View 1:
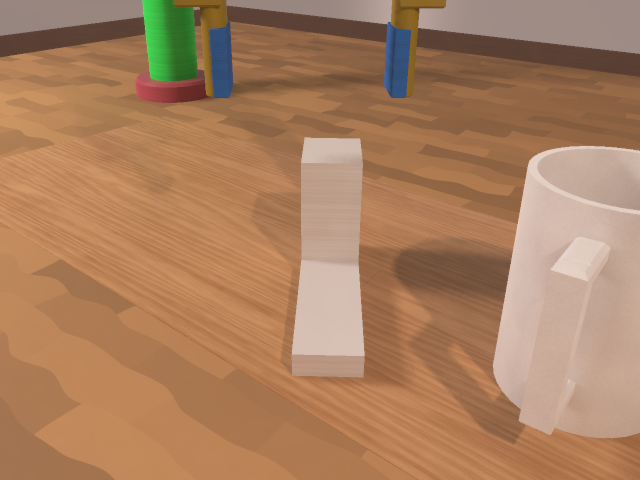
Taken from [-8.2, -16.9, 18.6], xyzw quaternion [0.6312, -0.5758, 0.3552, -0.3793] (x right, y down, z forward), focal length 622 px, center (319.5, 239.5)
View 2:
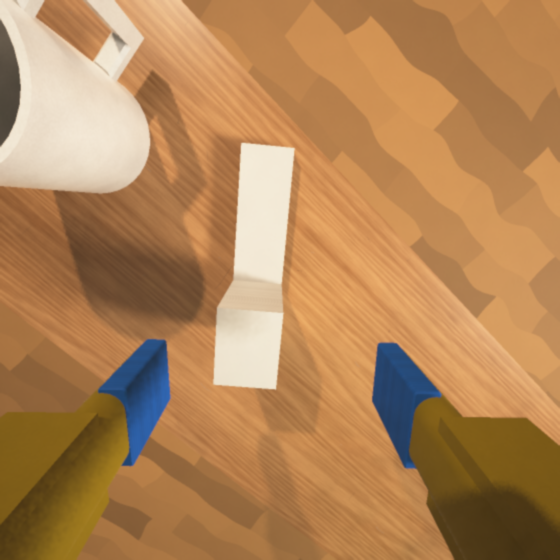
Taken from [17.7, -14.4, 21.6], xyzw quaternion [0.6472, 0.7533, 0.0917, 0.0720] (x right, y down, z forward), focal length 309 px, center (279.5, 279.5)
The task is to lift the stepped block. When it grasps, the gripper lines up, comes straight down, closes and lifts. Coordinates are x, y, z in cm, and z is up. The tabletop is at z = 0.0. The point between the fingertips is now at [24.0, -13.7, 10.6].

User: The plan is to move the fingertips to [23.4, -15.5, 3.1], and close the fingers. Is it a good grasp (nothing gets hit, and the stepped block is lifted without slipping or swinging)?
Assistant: Yes.
